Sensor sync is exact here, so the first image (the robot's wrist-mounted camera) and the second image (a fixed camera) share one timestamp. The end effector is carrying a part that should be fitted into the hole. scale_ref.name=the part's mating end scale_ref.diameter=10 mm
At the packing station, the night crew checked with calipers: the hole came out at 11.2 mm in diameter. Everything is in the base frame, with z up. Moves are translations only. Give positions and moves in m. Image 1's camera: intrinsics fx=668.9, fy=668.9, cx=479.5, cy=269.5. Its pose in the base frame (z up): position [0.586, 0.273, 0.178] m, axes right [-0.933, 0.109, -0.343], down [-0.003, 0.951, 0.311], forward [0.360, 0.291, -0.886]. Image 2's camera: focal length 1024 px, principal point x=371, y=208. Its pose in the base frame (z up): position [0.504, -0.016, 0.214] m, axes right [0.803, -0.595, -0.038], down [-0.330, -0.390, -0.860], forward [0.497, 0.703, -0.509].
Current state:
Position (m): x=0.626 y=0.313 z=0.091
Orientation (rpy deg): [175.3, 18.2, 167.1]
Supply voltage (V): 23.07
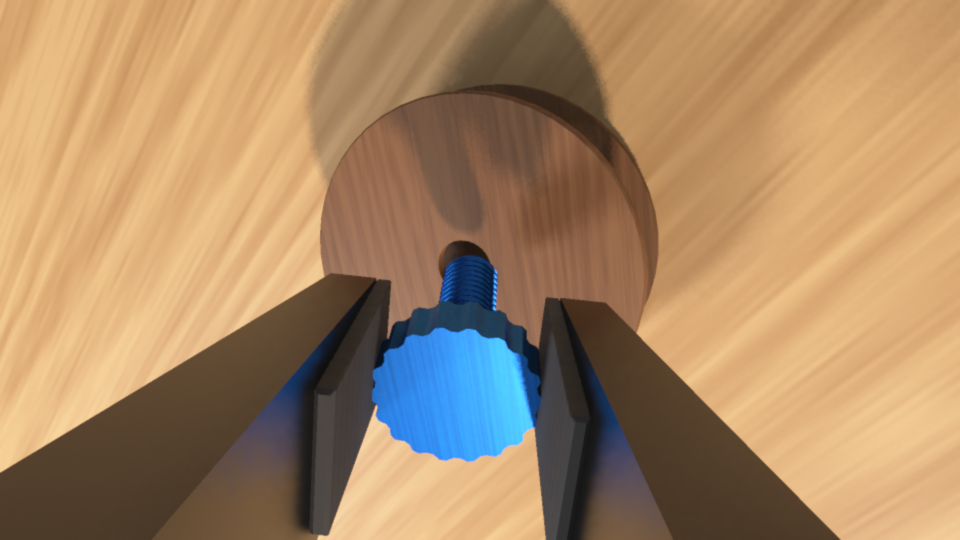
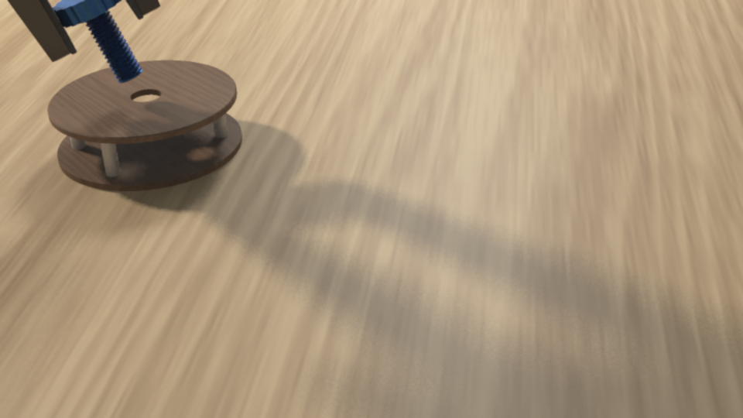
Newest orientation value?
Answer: [175.3, 18.2, 167.1]
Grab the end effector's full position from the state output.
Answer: x=0.626 y=0.313 z=0.091
